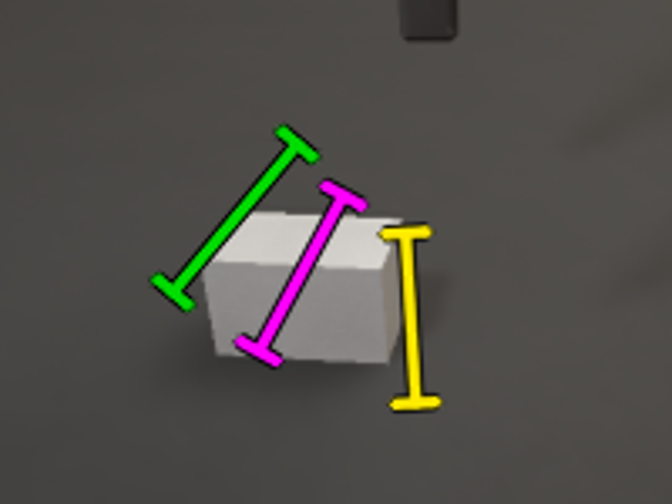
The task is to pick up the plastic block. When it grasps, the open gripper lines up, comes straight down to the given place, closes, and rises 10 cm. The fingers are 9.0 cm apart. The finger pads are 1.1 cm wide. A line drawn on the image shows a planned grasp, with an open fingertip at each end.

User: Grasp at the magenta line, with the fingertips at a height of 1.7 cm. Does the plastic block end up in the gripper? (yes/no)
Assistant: yes
